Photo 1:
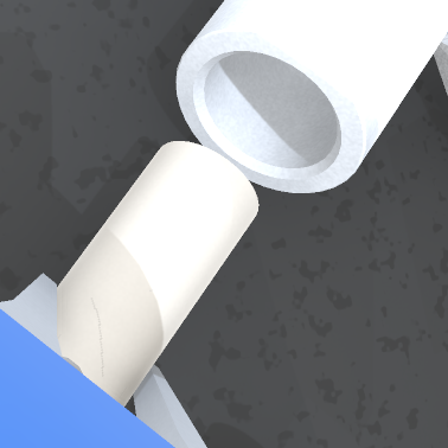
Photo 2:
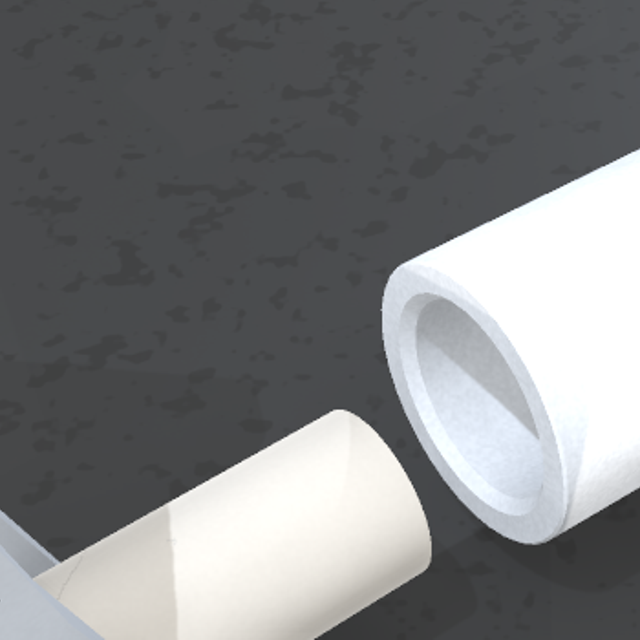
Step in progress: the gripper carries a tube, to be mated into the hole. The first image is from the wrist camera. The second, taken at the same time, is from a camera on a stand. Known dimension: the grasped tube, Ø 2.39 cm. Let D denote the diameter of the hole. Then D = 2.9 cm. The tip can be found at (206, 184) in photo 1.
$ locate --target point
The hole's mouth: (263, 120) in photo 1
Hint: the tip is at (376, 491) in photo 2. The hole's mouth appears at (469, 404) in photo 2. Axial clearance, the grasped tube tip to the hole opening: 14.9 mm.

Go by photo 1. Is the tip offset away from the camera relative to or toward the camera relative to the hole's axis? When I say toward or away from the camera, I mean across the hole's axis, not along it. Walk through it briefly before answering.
Photo 1: tip at (206, 184), hole at (263, 120)
Photo 2: tip at (376, 491), hole at (469, 404)
Let g be the gap along the axis, d the offset away from photo 1's camera, and s the offset to the right in photo 1
s ≈ -1.8 mm
In photo 1 it looks 15.7 mm out along the axis: 0.79 g + 0.61 d = 15.7
In photo 2 it looks 4.3 mm across the axis (down is positive): 0.83 d + 0.56 s = 4.3
Solving: g = 14.9 mm, d = 6.4 mm
So: away

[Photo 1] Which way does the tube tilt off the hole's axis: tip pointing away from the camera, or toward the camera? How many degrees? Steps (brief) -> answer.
If it were straight, the tube would be seen about 59° from end-on
It's seen about 61° from end-on
Its tail end leans 61 - 59 = 2° away from the camera, so its tip points toward the camera
So: toward, 2°
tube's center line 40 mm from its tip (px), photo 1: (95, 340)
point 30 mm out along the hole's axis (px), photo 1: (182, 233)
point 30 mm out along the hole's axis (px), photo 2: (273, 509)
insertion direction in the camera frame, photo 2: [0.76, -0.36, 0.55]
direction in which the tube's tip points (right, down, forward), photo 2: [0.75, -0.40, 0.53]
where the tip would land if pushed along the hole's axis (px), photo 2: (469, 440)
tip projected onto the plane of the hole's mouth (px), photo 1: (243, 132)

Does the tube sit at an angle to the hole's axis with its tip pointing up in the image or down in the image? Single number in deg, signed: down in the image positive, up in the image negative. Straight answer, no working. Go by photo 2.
-2

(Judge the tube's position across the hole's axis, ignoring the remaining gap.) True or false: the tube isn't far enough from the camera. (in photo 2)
False

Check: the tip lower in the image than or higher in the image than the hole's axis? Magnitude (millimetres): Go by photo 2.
lower, 4.2 mm

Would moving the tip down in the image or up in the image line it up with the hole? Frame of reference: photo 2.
up
